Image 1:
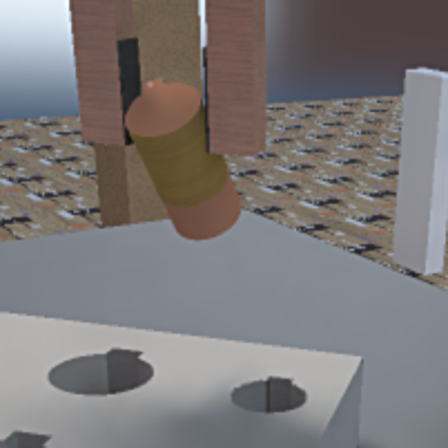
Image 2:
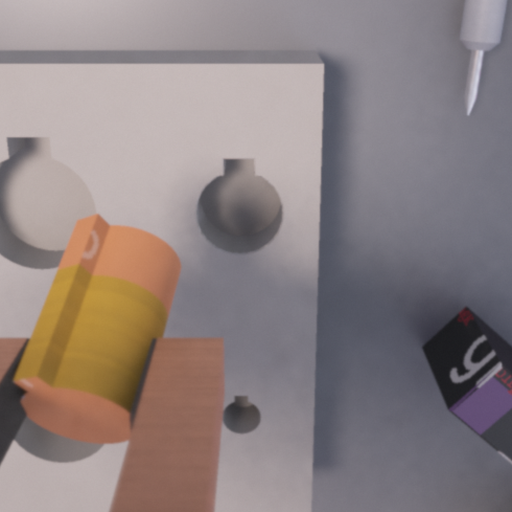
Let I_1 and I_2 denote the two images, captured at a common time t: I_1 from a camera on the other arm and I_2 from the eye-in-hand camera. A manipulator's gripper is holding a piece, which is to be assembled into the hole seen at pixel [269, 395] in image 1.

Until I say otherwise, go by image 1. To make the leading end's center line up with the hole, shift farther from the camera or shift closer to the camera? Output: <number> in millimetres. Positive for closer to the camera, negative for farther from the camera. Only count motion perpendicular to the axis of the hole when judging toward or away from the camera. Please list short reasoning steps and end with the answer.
Image 1: leading end at [207, 214], hole at [269, 395]
Image 2: leading end at [131, 258], hole at [239, 213]
Let g be the gap along the axis, d the offset away from image 1's camera, and s the offset to the right in image 1
s ≈ -14.1 mm
In image 1 it looks 42.2 mm out along the axis: 0.91 g + 0.42 d + 0.01 s = 42.2
In image 2 it looks 9.0 mm out along the axis: 0.31 g - 0.87 d - 0.38 s = 9.0
Solving: g = 41.6 mm, d = 10.6 mm
Answer: 10.6
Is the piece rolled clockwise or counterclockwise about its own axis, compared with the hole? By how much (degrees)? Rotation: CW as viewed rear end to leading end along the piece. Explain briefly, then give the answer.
Across its leading end, its midline runs from [174, 227] to [240, 201]
Matched to the hole, that would run from [175, 215] to [240, 212]
So it's rolled about 28° counterclockwise
Answer: Counterclockwise, 28 degrees
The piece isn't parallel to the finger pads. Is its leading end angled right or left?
Right
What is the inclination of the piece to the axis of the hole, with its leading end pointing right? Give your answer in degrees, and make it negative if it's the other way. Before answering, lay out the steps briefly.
Leading end at [207, 214]
20 mm back along its center line: [177, 143]
If it were straight, that would be at [204, 123]
The difference has a component of 26.5 px left
At about 4.59 px/mm, that's 26.5 / 4.59 = 5.8 mm
Its rear end leans asin(5.8 / 20) = 17° that way, so its leading end points right
Answer: 17
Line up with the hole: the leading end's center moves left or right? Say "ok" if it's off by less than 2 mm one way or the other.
Right
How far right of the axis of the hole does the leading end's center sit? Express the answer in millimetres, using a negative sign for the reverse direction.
-14.1
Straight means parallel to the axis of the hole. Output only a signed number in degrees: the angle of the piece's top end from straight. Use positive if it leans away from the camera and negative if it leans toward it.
-27
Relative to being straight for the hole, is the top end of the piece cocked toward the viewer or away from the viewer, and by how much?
Toward the viewer, 27°
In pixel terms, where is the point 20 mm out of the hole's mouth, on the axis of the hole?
[269, 319]
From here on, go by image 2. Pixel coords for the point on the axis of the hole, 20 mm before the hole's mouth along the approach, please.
[236, 245]
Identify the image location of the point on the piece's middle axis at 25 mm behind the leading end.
[87, 394]
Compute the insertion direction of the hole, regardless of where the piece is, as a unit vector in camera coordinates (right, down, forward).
[0.00, -0.34, 0.94]
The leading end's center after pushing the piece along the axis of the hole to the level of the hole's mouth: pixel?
[162, 188]
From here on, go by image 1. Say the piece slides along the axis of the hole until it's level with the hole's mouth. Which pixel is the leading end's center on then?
[213, 378]
